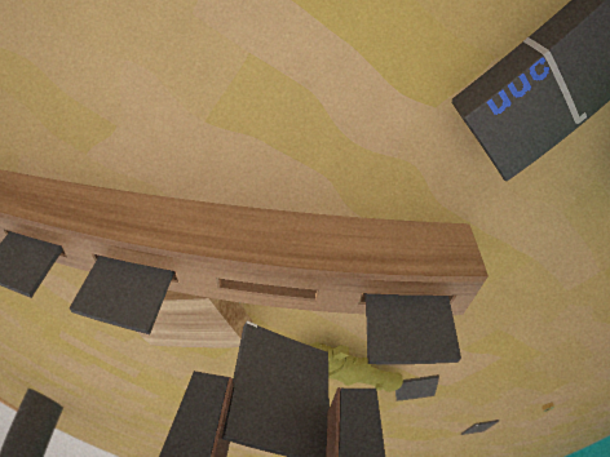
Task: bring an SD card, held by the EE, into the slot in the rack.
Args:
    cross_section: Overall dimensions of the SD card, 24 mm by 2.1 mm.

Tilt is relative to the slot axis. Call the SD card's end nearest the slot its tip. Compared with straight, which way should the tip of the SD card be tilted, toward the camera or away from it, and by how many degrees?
Toward the camera, 10°
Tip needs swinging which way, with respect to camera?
Toward the camera.
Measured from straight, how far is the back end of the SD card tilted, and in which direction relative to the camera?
10°, toward the camera
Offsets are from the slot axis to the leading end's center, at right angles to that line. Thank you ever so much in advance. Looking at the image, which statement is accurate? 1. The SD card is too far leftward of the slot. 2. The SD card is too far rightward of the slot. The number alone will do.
2
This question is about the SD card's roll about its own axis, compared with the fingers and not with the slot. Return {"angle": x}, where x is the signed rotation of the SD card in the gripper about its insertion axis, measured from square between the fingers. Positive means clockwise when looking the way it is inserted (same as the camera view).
{"angle": 27}
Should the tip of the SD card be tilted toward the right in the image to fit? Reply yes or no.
yes
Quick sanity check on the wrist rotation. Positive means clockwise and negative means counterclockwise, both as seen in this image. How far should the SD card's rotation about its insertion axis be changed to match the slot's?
-26°
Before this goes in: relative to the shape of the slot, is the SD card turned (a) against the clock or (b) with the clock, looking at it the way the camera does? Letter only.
b
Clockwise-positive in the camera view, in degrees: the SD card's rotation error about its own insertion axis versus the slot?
26°
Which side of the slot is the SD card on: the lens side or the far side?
the far side
